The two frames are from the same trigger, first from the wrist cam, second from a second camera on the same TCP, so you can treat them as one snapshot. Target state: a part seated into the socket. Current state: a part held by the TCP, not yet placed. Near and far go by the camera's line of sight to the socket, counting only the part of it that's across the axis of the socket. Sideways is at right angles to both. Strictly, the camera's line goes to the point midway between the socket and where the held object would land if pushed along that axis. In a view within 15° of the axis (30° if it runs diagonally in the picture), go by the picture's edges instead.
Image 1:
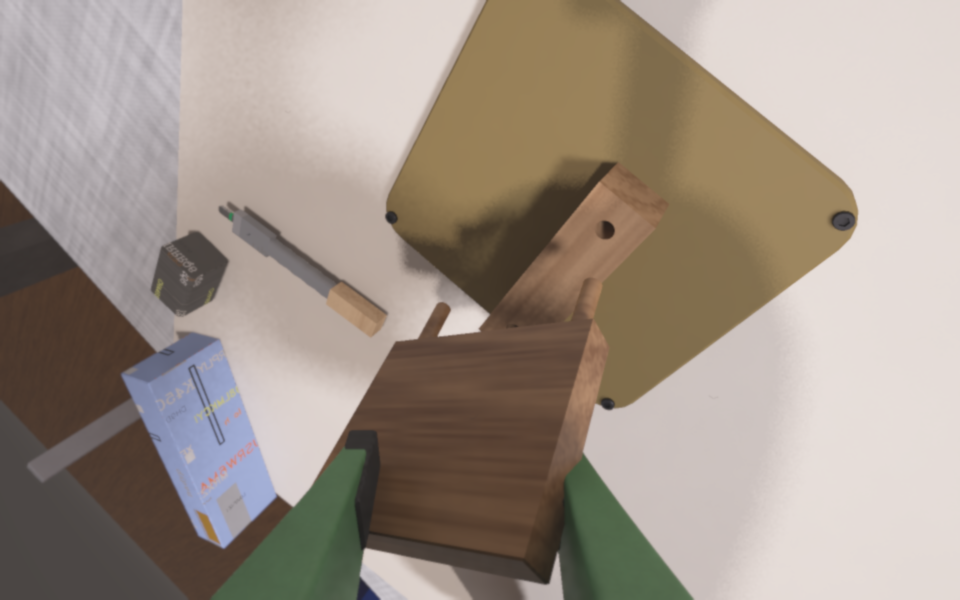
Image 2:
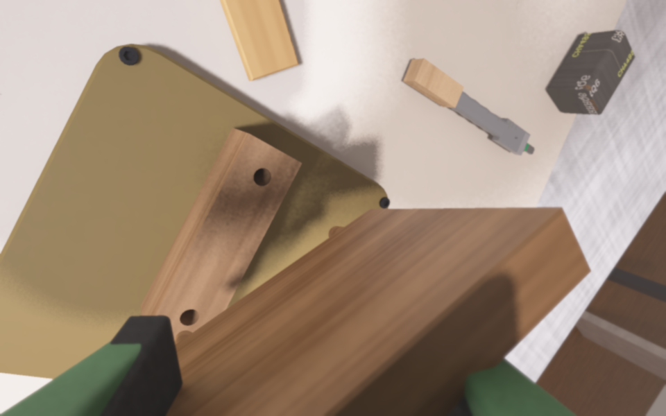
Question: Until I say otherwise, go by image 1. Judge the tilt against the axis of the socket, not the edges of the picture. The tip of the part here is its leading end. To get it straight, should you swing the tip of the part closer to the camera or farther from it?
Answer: farther
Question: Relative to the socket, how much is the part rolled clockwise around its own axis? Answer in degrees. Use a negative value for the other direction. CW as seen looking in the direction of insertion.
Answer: 34
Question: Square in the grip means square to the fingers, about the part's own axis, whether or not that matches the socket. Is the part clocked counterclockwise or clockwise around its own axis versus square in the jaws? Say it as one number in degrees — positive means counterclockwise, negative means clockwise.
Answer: 31
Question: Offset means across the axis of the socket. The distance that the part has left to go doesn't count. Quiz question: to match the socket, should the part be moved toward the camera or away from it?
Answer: Away from it
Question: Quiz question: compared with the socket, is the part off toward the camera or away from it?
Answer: Toward it
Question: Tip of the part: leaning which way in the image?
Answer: Left
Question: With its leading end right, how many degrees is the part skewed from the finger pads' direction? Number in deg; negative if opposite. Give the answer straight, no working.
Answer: 20
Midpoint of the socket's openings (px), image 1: (554, 285)
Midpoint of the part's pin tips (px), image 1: (511, 295)
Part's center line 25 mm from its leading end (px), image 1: (478, 373)
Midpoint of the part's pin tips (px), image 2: (265, 282)
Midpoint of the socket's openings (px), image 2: (225, 247)
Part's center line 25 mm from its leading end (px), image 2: (290, 306)
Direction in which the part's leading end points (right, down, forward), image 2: [-0.36, 0.01, 0.93]
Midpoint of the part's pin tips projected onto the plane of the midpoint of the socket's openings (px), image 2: (246, 257)
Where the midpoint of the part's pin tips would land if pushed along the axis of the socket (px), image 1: (536, 267)
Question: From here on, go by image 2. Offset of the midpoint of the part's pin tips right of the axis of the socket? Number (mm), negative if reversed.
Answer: 6
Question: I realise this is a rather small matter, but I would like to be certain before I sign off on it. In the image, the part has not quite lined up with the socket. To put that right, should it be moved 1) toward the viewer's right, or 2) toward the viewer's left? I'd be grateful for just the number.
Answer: 2
